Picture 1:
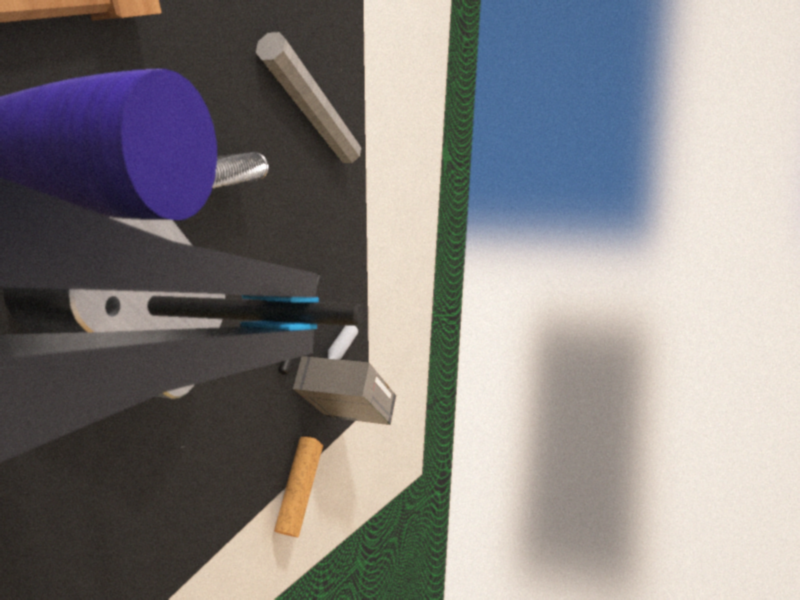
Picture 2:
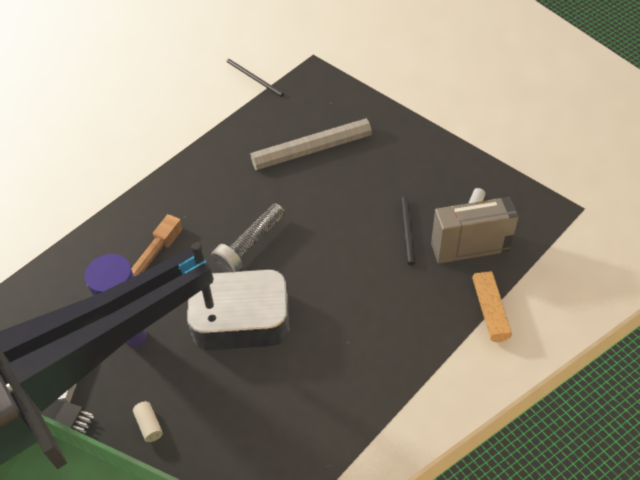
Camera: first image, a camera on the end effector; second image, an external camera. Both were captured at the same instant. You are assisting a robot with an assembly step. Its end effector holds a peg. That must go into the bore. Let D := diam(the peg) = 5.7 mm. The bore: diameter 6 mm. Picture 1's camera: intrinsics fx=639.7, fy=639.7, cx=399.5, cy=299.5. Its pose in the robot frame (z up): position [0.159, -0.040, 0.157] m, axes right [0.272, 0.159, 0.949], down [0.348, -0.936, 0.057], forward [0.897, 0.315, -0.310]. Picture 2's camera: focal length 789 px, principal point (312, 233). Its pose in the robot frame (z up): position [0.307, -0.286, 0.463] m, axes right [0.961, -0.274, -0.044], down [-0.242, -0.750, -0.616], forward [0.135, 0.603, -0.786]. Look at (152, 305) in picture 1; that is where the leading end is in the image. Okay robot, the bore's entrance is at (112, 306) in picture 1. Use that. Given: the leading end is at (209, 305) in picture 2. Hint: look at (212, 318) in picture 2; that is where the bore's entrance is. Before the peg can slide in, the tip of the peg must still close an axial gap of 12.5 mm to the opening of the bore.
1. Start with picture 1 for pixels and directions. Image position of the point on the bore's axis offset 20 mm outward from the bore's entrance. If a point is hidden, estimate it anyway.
(172, 310)
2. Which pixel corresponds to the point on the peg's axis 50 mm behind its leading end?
(317, 313)
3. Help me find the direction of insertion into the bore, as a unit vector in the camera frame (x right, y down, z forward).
[-0.95, -0.06, 0.31]
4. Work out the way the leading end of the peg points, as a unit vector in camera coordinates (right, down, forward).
[-0.96, -0.04, 0.28]
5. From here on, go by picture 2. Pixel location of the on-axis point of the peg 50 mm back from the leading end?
(199, 257)
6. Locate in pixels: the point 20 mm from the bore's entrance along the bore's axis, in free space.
(207, 301)
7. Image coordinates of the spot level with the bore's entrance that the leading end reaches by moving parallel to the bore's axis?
(212, 316)
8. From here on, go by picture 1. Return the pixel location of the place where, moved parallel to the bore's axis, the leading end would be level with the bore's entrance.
(115, 303)
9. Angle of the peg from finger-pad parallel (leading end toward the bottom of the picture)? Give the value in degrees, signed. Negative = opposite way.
1
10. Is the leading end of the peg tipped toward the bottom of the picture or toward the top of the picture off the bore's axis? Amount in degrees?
Down, 1°
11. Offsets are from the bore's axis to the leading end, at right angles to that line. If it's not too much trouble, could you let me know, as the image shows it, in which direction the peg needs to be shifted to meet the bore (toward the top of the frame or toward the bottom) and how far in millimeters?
Toward the bottom of the frame, 1.0 mm
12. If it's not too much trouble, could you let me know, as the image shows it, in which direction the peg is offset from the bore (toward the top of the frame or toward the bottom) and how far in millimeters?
Toward the top of the frame, 1.0 mm
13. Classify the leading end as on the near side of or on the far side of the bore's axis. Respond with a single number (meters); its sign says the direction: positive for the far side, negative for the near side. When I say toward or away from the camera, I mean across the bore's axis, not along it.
0.0010
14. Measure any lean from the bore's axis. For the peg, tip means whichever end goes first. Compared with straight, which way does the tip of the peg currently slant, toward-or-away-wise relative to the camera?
Toward the camera
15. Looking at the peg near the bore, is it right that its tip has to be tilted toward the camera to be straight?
No
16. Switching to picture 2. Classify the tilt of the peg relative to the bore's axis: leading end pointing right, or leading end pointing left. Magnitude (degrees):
Left, 1°
